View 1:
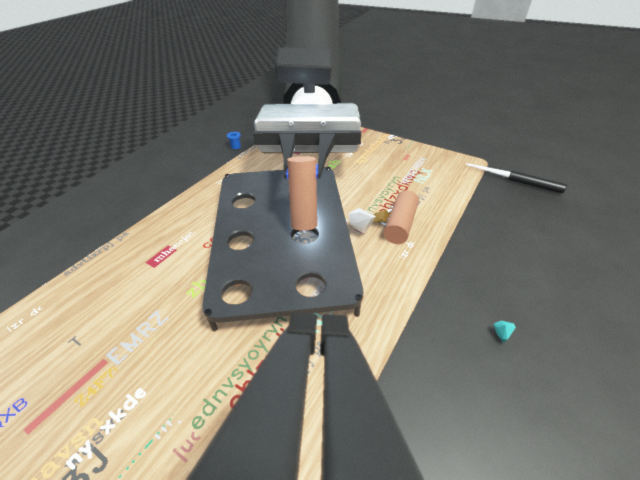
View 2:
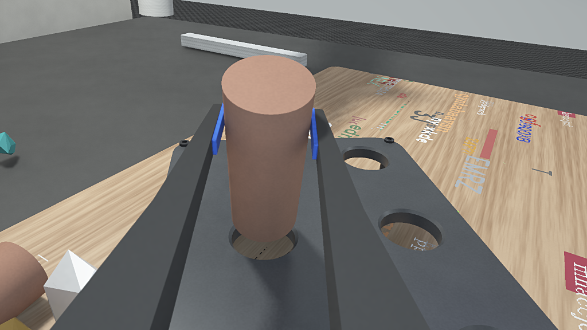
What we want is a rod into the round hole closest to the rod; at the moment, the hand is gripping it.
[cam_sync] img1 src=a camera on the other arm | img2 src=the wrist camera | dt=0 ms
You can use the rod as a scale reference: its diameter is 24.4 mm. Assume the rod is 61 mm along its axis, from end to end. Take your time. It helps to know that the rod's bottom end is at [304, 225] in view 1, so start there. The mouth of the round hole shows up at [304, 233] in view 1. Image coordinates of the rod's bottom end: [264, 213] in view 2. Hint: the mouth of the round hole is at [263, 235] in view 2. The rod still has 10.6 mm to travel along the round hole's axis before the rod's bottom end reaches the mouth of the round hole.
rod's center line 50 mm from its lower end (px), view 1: [302, 172]
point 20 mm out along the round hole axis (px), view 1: [303, 217]
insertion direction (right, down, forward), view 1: [0.01, 0.72, 0.69]
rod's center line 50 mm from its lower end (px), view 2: [267, 114]
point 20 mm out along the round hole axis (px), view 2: [264, 192]
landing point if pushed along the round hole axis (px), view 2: [263, 235]
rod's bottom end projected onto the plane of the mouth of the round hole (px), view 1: [304, 233]
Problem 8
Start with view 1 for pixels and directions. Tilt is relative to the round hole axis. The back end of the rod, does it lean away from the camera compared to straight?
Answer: Yes
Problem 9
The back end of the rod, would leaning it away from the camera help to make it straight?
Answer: No
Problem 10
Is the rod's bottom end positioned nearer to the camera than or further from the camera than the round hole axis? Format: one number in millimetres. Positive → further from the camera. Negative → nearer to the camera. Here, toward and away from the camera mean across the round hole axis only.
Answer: 0.0
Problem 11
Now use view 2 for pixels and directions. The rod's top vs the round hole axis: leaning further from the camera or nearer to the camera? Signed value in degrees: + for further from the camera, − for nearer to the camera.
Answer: -20
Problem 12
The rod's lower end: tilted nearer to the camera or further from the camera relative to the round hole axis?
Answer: further
